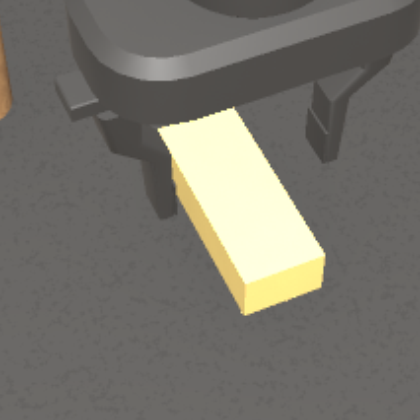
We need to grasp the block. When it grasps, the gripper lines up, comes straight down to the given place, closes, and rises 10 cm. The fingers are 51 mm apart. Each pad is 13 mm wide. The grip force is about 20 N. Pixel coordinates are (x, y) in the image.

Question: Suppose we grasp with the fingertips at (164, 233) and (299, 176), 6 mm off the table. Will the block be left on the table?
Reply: No.
